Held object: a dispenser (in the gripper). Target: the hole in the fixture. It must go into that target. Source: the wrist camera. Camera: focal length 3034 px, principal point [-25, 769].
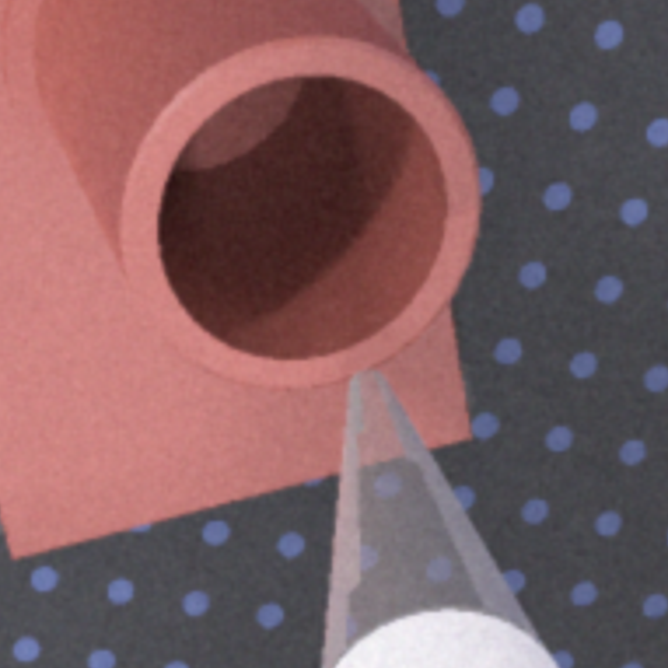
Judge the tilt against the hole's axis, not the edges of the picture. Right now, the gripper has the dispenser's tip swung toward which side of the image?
Right
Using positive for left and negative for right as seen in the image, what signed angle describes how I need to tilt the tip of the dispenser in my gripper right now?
8.4°
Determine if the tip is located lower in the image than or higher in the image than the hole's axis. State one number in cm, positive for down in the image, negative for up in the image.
+0.4
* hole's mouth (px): [302, 220]
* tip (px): [368, 387]
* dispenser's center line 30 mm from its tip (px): [420, 624]
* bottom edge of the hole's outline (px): [295, 360]
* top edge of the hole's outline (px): [310, 74]
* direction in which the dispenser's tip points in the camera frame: [0.03, -0.48, 0.88]
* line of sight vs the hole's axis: 21.7°
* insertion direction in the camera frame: [-0.11, -0.47, 0.88]
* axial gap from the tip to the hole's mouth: 1.7 cm
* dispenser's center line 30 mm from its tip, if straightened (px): [514, 617]
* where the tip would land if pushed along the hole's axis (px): [304, 286]
